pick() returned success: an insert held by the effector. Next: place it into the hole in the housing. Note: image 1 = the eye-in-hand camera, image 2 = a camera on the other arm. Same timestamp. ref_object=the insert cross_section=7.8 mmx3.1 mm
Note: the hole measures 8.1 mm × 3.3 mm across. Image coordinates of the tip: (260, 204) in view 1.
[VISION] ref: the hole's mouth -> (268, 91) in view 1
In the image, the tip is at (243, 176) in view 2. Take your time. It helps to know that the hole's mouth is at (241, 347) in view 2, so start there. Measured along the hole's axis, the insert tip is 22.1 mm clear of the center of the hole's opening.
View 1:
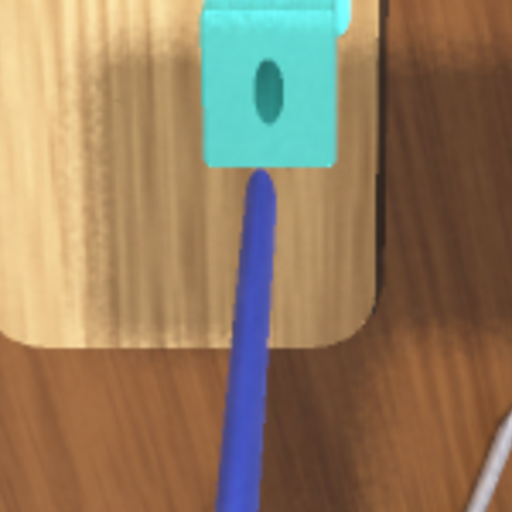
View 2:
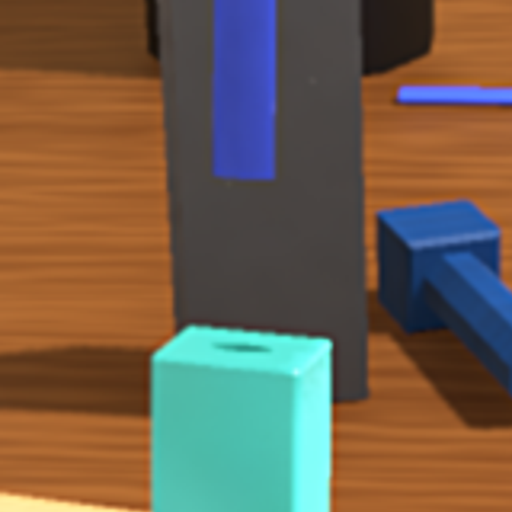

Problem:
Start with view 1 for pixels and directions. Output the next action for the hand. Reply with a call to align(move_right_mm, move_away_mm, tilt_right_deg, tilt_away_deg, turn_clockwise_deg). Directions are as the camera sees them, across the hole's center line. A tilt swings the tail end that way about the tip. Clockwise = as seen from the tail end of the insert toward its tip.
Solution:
align(0.0, 0.1, 0, 0, 0)
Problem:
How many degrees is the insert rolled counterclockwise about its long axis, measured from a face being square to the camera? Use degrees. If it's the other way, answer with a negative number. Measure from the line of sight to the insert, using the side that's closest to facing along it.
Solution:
+5
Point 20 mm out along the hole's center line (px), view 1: (261, 193)
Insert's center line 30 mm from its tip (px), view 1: (243, 422)
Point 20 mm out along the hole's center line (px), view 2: (242, 192)
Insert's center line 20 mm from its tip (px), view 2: (244, 16)
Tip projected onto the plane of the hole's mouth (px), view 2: (242, 347)
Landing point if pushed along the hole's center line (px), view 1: (268, 91)
